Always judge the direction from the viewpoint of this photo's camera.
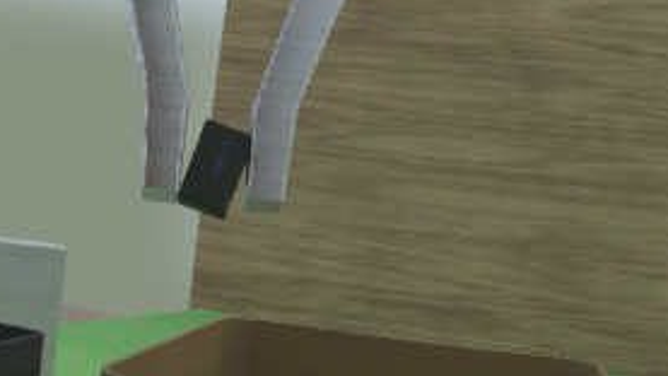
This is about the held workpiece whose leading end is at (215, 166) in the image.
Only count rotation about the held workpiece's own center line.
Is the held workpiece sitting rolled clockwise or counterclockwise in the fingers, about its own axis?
clockwise
